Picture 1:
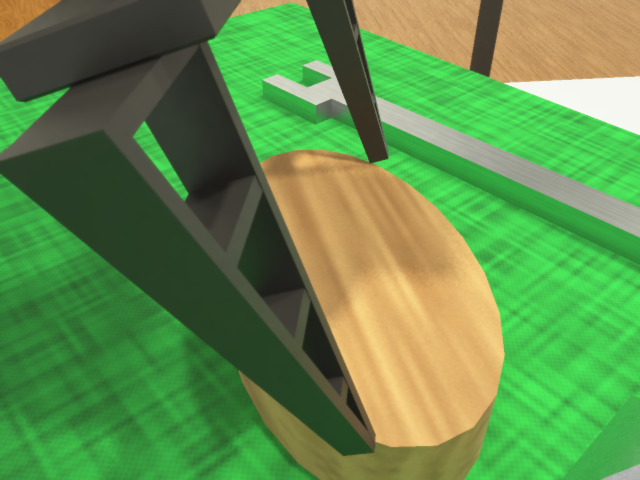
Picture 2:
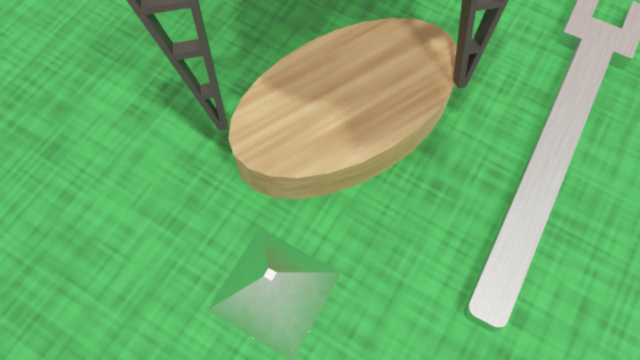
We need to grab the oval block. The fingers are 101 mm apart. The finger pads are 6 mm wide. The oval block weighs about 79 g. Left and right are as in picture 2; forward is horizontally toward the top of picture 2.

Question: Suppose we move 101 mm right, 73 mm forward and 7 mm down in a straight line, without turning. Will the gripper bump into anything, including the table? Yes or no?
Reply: Yes
